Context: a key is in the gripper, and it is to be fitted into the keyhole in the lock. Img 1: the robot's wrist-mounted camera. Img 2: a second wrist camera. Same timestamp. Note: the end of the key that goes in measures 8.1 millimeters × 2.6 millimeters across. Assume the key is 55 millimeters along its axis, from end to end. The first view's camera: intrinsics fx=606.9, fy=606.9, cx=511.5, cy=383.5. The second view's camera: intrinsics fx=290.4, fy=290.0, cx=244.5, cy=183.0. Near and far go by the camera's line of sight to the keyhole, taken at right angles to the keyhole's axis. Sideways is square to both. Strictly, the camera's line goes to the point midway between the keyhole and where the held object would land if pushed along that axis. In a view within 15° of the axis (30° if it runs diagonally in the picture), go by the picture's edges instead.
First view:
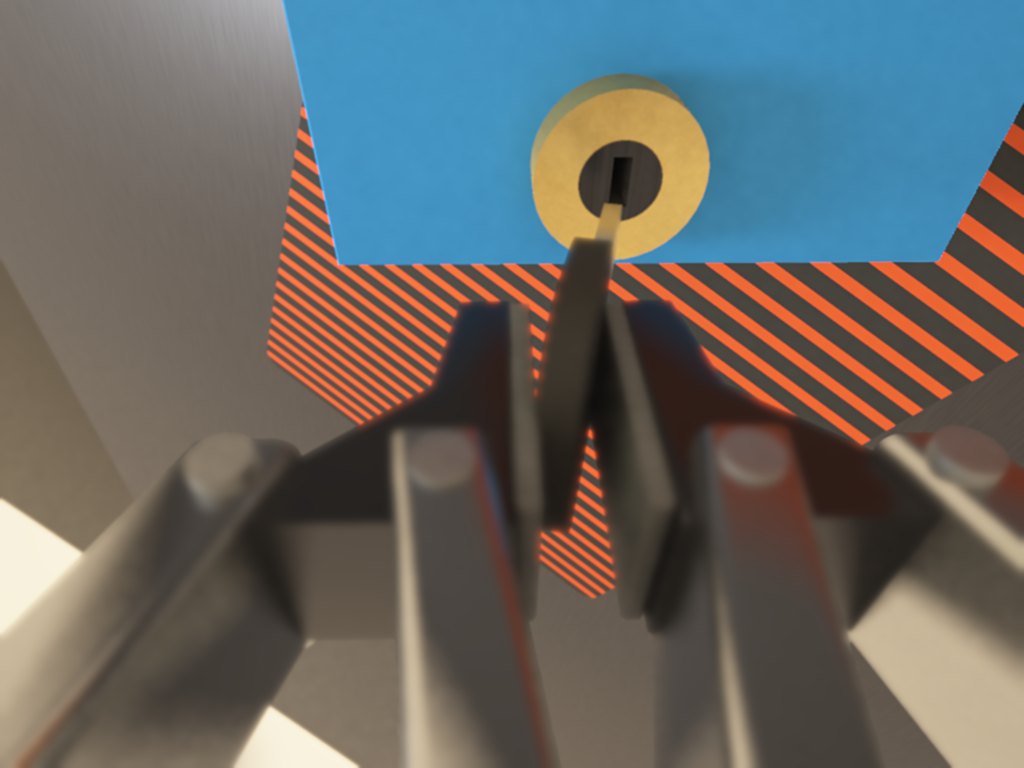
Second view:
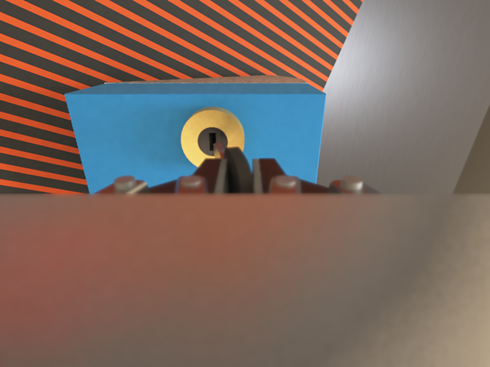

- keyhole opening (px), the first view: [620, 182]
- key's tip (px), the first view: [611, 222]
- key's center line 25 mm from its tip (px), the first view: [592, 303]
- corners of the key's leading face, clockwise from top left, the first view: [604, 214], [621, 215], [619, 230], [602, 228]
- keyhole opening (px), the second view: [212, 142]
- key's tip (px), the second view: [216, 146]
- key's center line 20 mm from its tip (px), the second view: [224, 165]
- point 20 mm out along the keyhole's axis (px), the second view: [207, 156]
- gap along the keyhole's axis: 11 mm
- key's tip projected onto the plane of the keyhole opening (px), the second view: [218, 138]
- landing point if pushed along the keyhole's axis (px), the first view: [602, 191]
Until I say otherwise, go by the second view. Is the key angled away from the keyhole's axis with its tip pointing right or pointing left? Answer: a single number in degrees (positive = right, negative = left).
-14
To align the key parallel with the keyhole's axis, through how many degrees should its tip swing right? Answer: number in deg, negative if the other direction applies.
14
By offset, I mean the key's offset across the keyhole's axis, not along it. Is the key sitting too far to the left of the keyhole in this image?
No
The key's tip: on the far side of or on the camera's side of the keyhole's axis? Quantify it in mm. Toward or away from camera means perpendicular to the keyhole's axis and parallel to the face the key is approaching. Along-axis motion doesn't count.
2 mm to the camera's side
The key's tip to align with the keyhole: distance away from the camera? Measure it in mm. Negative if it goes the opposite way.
2
